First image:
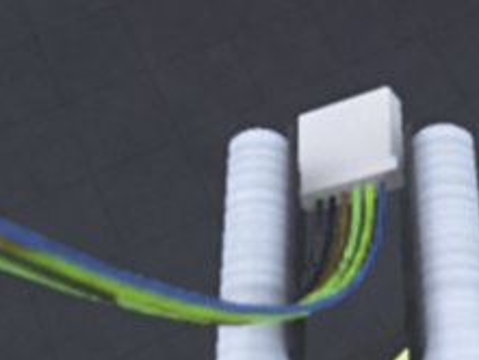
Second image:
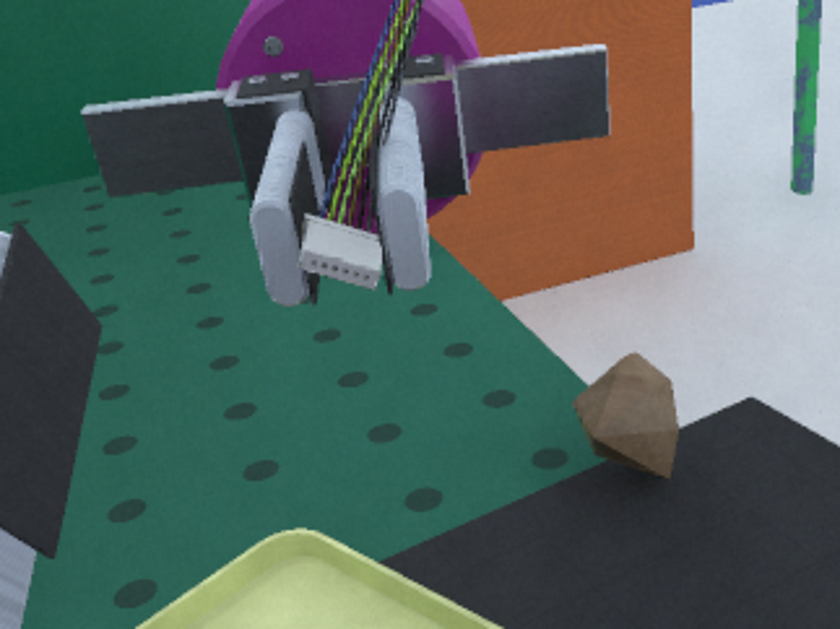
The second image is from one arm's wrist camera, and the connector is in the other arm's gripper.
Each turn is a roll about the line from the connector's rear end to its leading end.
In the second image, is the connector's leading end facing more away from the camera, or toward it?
Toward
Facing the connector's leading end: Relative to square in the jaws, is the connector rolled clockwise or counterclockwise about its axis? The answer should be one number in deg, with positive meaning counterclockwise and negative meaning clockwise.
-27
